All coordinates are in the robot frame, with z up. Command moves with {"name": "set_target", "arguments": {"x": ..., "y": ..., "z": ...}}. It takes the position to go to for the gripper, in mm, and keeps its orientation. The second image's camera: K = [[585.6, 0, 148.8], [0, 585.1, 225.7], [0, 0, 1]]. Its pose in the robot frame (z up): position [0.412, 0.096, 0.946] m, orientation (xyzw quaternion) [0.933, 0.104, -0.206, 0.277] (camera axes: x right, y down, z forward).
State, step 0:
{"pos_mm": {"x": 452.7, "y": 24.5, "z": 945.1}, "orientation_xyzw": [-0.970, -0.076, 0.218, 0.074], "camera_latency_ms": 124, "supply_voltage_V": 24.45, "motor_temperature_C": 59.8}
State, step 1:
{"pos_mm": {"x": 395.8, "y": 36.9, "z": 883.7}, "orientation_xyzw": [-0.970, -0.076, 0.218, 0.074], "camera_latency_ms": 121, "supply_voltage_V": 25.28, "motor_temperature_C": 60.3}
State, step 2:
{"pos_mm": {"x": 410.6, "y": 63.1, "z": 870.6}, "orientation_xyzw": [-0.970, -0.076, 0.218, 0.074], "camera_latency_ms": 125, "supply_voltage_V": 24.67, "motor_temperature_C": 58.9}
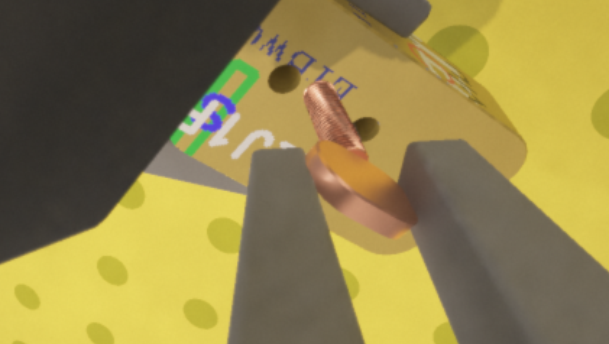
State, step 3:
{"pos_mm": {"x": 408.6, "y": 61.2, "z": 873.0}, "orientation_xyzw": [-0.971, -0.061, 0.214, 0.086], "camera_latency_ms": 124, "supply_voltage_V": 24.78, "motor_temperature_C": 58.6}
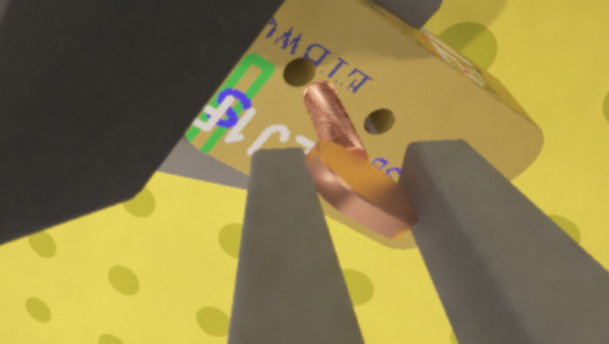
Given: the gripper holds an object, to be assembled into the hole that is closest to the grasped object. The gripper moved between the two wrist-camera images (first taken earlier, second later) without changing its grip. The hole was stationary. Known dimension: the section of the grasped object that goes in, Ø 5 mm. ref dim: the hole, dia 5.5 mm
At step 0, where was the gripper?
{"x": 452.7, "y": 24.5, "z": 945.1}
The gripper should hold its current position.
{"name": "set_target", "arguments": {"x": 408.6, "y": 61.2, "z": 873.0}}
